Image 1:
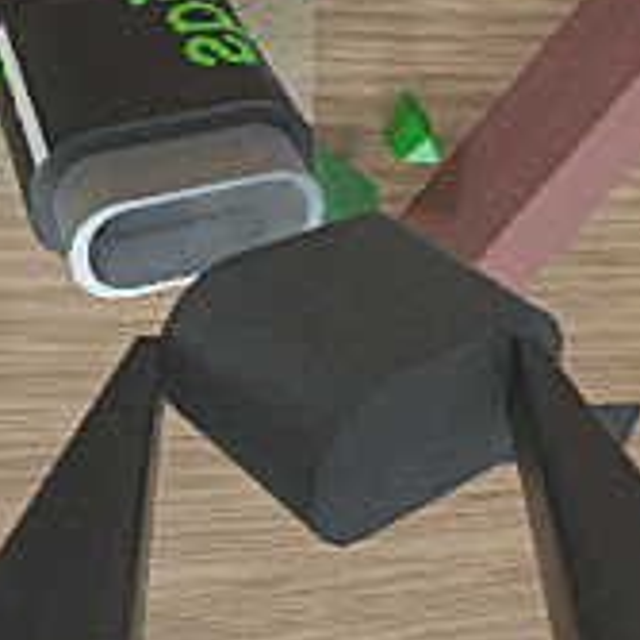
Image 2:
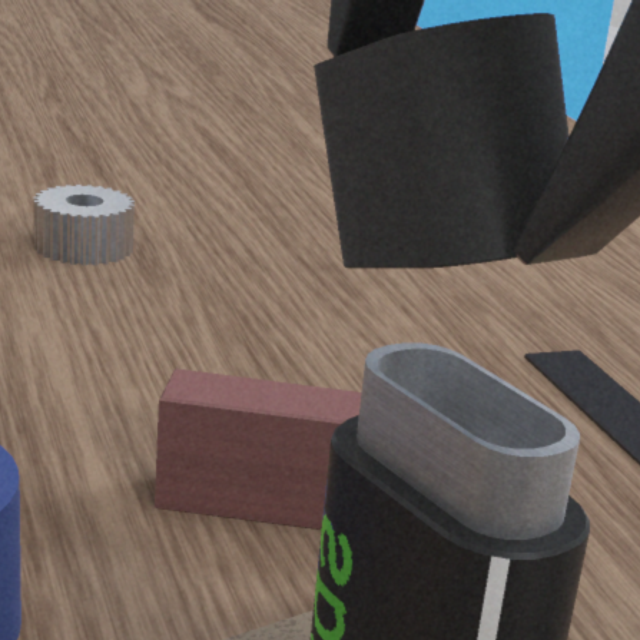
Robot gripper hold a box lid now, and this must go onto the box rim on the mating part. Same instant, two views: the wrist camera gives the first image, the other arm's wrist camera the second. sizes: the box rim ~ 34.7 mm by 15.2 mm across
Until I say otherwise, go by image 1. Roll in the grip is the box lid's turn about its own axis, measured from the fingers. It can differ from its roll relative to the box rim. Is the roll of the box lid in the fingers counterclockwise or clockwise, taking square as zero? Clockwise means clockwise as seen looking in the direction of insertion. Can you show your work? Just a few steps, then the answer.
Across its leading end, its midline runs from (274, 377) to (297, 231)
Square in the fingers, that would run from (285, 372) to (286, 236)
So it's rolled about 10° clockwise
Final answer: clockwise

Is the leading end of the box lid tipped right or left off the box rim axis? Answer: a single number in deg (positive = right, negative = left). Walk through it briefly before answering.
Leading end at (285, 306)
20 mm back along its center line: (403, 392)
If it were straight, that would be at (346, 421)
The difference has a component of 64.9 px right
At about 8.97 px/mm, that's 64.9 / 8.97 = 7.2 mm
Its rear end leans asin(7.2 / 20) = 21° that way, so its leading end points left
Final answer: -21

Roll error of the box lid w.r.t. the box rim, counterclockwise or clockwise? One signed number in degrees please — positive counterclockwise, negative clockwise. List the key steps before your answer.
Across its leading end, its midline runs from (274, 377) to (297, 231)
Matched to the box rim, that would run from (286, 371) to (284, 237)
So it's rolled about 11° clockwise
Final answer: -11
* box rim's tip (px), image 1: (200, 234)
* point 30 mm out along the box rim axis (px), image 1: (274, 390)
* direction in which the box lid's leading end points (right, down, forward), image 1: [-0.65, -0.35, 0.67]
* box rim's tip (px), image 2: (468, 395)
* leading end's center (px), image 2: (455, 255)
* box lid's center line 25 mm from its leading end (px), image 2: (429, 56)
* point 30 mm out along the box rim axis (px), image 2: (502, 174)
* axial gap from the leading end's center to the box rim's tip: 17.5 mm
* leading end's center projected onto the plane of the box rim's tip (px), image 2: (438, 378)
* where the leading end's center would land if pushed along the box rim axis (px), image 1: (242, 222)
